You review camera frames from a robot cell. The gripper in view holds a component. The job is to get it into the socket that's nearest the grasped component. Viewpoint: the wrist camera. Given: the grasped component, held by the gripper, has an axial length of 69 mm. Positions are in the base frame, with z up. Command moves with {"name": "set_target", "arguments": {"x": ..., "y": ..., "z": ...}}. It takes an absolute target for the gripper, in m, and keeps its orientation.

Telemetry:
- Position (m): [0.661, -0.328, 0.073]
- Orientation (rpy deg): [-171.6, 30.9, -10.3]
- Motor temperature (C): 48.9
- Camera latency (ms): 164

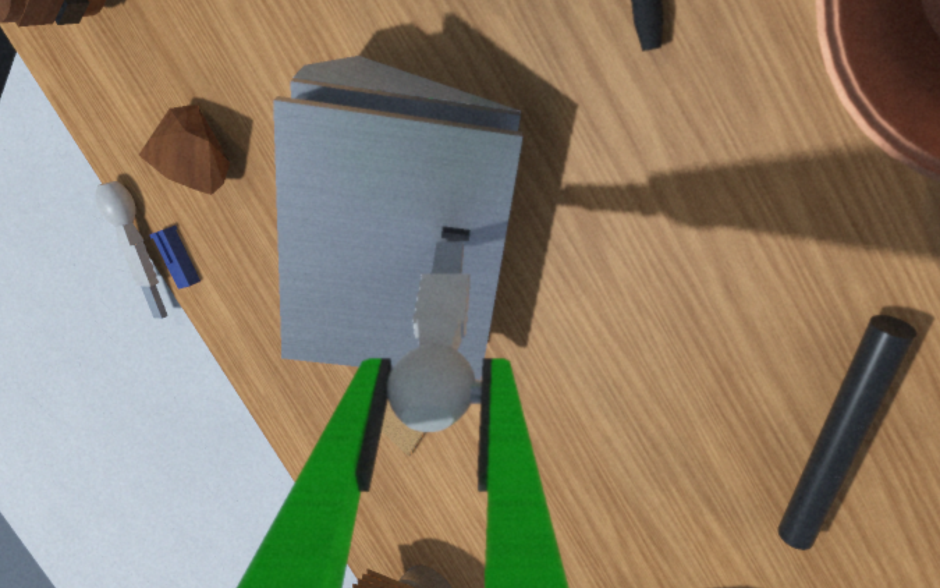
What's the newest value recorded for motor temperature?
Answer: 48.9 C
